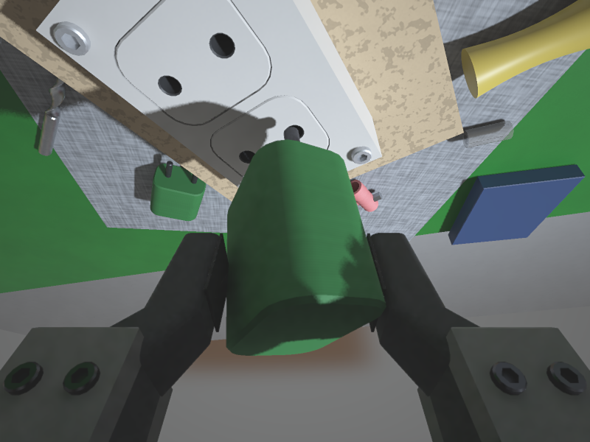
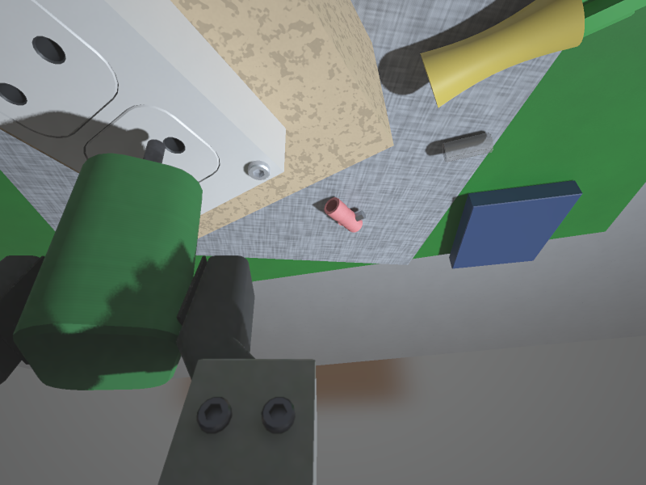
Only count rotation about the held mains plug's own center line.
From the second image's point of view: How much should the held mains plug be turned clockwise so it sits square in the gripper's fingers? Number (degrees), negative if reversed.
-25
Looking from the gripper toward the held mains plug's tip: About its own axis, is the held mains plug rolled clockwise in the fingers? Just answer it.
Yes
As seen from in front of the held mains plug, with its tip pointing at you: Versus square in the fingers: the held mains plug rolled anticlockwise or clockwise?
Anticlockwise
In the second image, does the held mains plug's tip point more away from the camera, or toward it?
Away
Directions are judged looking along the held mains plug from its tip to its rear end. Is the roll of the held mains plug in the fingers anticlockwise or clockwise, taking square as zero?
Anticlockwise
